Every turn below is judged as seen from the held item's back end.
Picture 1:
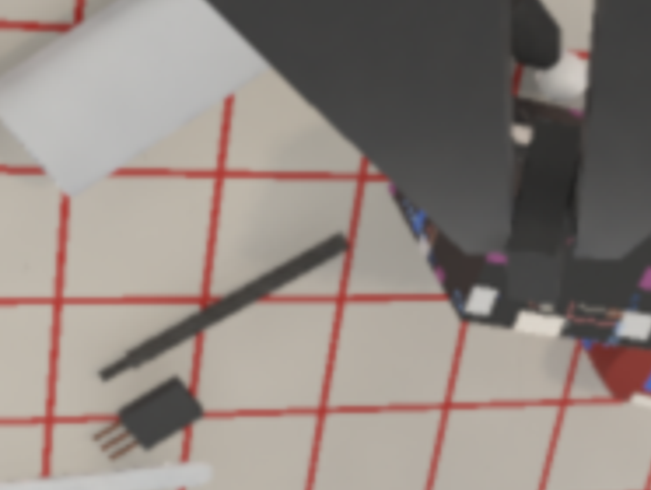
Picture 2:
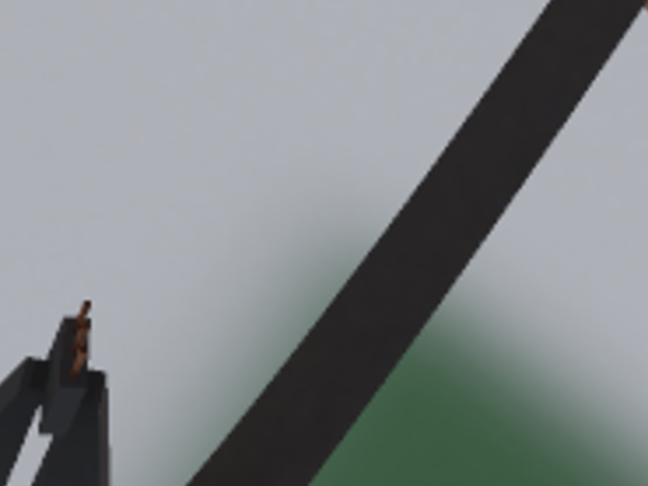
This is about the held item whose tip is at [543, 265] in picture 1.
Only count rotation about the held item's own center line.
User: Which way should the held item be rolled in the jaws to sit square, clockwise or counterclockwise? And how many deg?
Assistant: 9° counterclockwise

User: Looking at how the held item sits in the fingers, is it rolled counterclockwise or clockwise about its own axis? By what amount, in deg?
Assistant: 9° clockwise
